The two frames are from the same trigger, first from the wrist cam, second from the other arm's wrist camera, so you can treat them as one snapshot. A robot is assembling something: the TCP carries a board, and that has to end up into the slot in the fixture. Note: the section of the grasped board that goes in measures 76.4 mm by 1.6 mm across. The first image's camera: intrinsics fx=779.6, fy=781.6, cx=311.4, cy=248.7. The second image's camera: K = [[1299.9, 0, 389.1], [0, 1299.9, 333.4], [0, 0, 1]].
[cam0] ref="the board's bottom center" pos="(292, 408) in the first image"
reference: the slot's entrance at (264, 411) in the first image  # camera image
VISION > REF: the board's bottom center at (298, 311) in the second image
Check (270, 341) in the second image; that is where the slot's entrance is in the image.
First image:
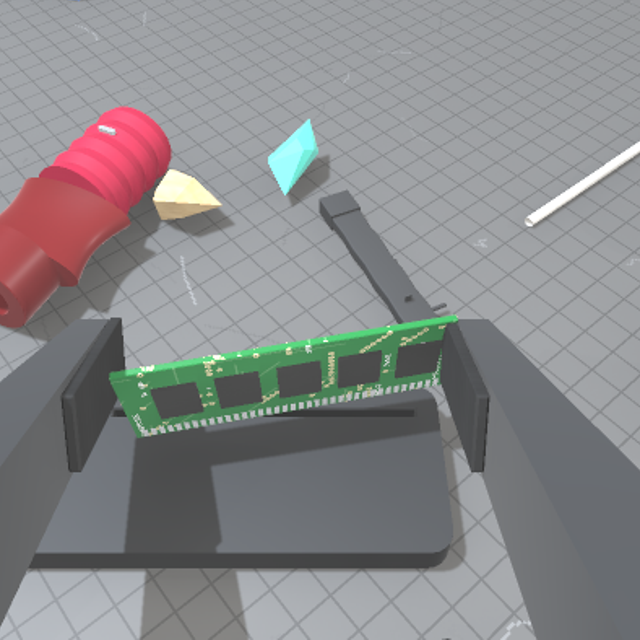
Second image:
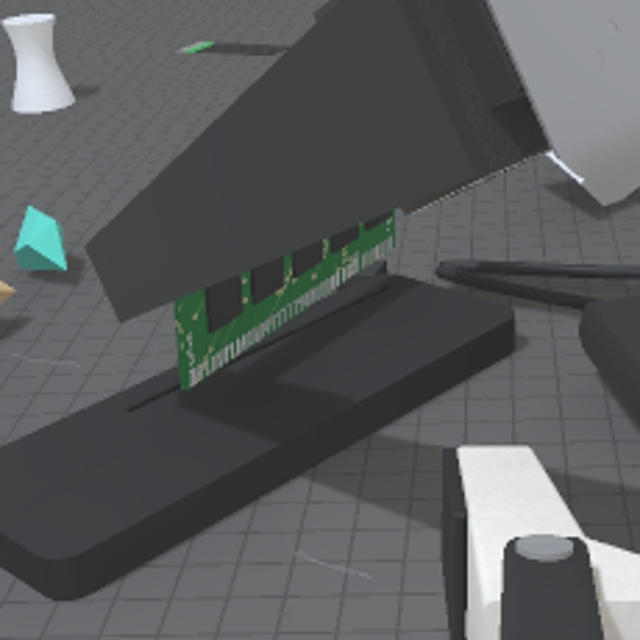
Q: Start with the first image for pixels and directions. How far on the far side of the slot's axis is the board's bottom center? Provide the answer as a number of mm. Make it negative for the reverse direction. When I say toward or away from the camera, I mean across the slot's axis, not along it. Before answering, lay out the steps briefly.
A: The first image: bottom at (292, 408), slot at (264, 411)
The second image: bottom at (298, 311), slot at (270, 341)
Let g be the gap along the axis, d the offset away from the first image's camera, and s the offset to the right in the first image
s ≈ 7.0 mm
In the first image it looks 0.3 mm out along the axis: 0.54 g + 0.84 d - 0.03 s = 0.3
In the second image it looks 5.8 mm out along the axis: 0.91 g + 0.3 d + 0.28 s = 5.8
Solving: g = 5.1 mm, d = -2.7 mm
Answer: -2.7
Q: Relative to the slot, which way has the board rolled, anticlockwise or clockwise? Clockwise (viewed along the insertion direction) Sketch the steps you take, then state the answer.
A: Across its bottom, its midline runs from (144, 434) to (434, 383)
Matched to the slot, that would run from (145, 409) to (439, 406)
So it's rolled about 10° anticlockwise
Answer: anticlockwise
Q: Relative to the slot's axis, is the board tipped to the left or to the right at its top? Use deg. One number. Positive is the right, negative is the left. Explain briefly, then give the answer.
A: Bottom at (292, 408)
30 mm back along its center line: (286, 348)
If it were straight, that would be at (289, 333)
The difference has a component of 3.9 px to the left
At about 4.57 px/mm, that's 3.9 / 4.57 = 0.9 mm
Its top leans asin(0.9 / 30) = 2° that way, so its bottom points to the right
Answer: -2
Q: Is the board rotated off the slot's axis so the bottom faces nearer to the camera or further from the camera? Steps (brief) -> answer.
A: Bottom at (292, 408)
30 mm back along its center line: (286, 348)
If it were straight, that would be at (289, 333)
The difference has a component of 14.1 px nearer to the camera
At about 3.67 px/mm, that's 14.1 / 3.67 = 3.8 mm
Its top leans asin(3.8 / 30) = 7° that way, so its bottom points further from the camera
Answer: further
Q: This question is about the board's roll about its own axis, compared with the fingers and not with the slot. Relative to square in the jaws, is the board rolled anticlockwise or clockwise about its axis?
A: anticlockwise
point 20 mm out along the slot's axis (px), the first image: (260, 365)
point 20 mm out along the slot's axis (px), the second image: (259, 257)
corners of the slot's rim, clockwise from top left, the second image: (129, 405), (383, 285), (389, 287), (135, 408)
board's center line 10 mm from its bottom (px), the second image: (297, 271)
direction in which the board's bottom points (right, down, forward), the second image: [-0.01, 0.86, 0.51]
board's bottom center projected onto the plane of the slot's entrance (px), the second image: (300, 332)
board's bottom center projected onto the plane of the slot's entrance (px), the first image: (292, 419)
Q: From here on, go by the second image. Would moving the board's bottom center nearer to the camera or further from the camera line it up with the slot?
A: nearer
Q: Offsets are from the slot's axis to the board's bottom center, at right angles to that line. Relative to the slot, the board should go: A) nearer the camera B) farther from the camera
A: A
